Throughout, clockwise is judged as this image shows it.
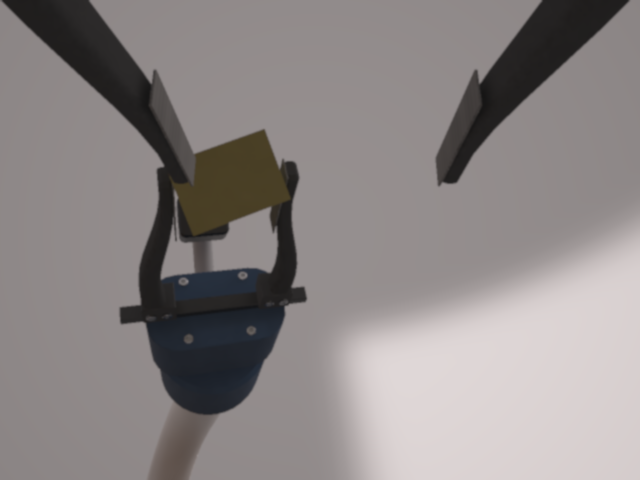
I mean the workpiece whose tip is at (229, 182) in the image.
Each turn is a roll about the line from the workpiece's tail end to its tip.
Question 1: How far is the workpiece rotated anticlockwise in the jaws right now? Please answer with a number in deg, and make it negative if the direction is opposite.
17
